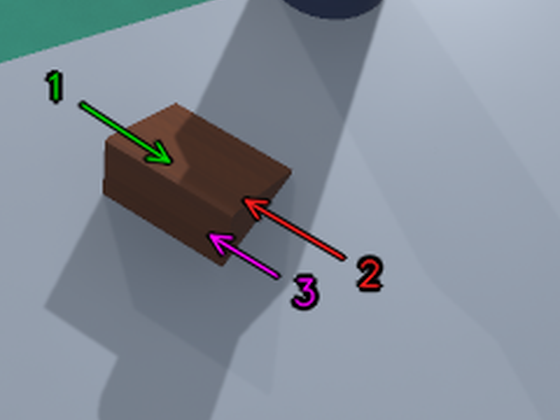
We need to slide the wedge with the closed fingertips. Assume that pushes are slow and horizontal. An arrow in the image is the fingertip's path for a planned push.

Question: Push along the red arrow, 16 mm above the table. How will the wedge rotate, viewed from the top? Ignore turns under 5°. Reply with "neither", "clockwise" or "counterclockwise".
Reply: neither
